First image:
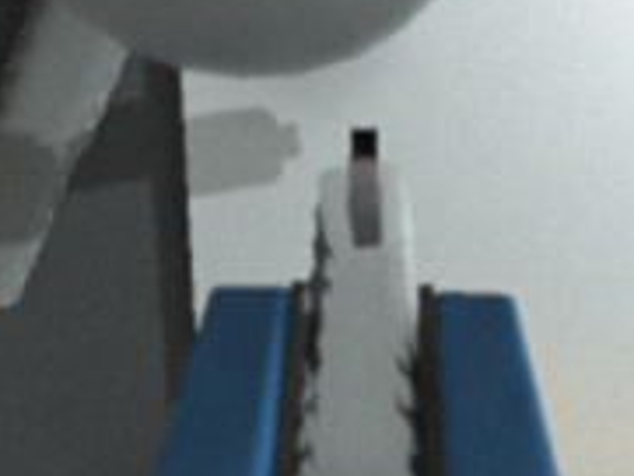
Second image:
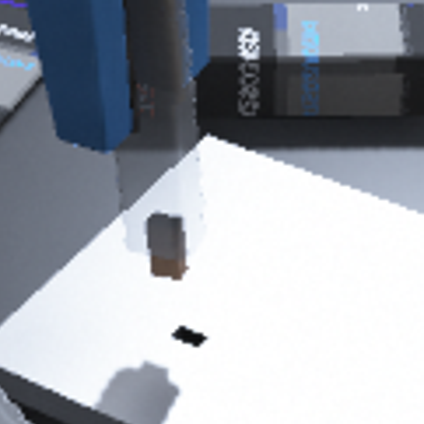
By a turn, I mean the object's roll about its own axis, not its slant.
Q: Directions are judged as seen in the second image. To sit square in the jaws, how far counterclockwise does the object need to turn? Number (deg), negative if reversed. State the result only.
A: -10

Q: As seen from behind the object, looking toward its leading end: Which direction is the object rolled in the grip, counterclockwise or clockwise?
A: Counterclockwise

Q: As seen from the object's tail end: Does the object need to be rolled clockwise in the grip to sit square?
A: Yes
